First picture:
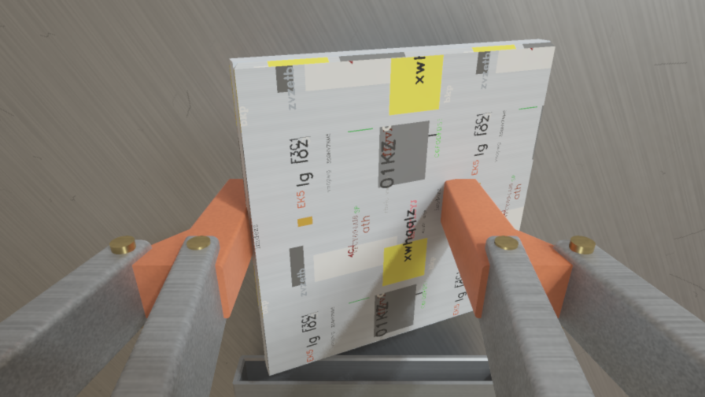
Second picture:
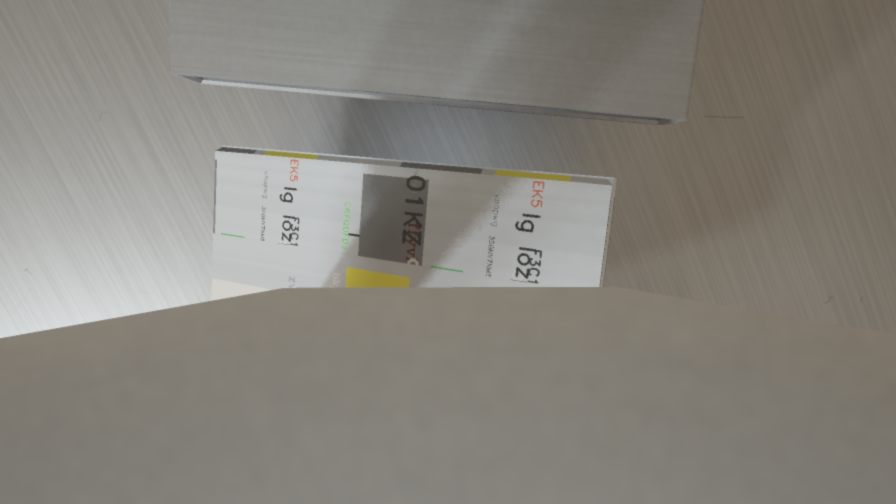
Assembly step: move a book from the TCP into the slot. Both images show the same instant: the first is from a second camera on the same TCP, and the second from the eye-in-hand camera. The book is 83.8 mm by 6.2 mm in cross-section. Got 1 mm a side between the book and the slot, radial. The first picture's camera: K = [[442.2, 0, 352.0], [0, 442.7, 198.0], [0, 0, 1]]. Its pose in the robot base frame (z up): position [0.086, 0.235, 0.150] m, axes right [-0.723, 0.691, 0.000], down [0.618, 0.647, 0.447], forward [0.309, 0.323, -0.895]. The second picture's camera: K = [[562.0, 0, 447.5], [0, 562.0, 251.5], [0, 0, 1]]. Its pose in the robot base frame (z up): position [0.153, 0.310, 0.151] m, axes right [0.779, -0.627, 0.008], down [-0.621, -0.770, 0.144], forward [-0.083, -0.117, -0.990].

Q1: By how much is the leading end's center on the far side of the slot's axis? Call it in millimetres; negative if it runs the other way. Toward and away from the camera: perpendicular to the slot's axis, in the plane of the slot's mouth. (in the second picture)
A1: +6.4
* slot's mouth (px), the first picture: (374, 369)
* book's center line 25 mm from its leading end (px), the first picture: (399, 266)
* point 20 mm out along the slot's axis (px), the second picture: (422, 210)
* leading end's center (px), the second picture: (393, 159)
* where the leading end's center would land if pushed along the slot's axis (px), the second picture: (397, 101)
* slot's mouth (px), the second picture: (431, 101)
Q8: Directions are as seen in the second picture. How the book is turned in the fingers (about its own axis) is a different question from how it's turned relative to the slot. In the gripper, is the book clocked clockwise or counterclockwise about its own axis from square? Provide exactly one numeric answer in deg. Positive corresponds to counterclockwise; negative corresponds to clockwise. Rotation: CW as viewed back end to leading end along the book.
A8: +23
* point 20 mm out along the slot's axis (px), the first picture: (376, 321)
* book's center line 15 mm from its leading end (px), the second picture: (387, 236)
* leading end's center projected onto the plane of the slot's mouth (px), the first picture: (393, 355)
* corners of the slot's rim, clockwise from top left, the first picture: (244, 359), (503, 359), (511, 379), (239, 379)
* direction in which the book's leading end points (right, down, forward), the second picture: [0.09, -0.99, -0.14]
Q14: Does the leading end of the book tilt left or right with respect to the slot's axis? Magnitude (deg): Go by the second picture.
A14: 0 deg
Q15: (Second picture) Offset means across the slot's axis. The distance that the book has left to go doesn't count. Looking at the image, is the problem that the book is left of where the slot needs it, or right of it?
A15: It's left of it.
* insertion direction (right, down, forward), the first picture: [0.00, 0.89, 0.45]
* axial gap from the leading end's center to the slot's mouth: 11.0 mm
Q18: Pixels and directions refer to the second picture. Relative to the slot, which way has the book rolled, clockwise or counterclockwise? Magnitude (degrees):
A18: 23 deg counterclockwise
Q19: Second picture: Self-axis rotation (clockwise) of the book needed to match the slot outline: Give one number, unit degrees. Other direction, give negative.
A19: +23
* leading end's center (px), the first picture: (395, 330)
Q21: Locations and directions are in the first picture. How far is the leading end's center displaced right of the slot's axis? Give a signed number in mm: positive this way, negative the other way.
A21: +6.0
